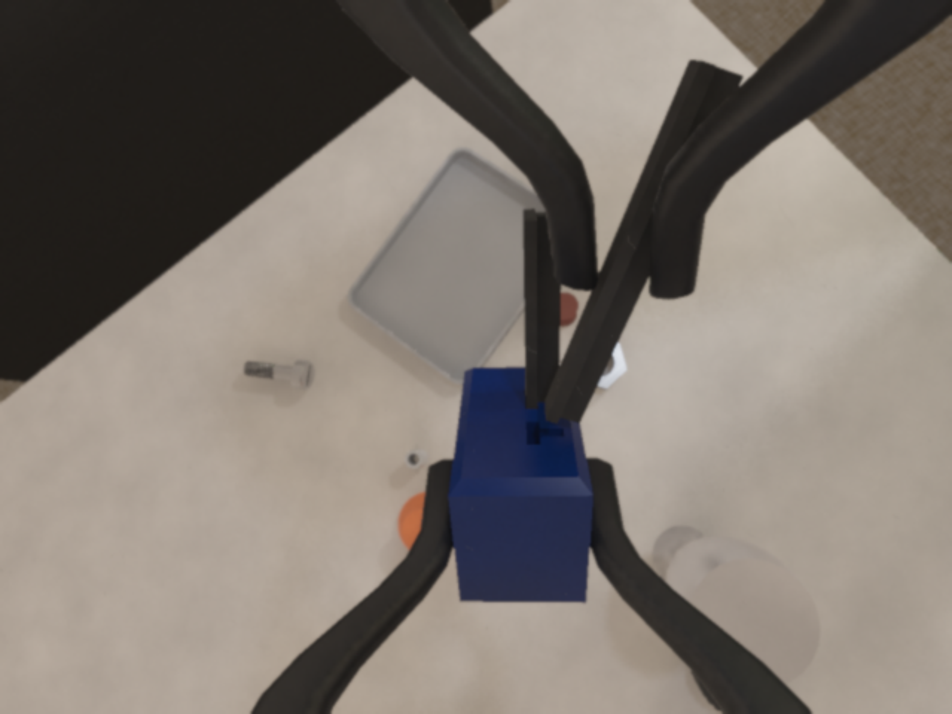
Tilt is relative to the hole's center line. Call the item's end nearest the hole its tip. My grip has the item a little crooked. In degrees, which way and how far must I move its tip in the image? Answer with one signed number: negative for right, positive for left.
-19°
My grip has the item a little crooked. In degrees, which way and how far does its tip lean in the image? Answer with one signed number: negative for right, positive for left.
19°
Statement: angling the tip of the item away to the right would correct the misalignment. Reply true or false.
true
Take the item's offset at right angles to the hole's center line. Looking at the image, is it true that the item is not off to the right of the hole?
No
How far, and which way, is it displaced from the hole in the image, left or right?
3.4 mm right
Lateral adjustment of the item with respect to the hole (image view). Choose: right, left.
Left
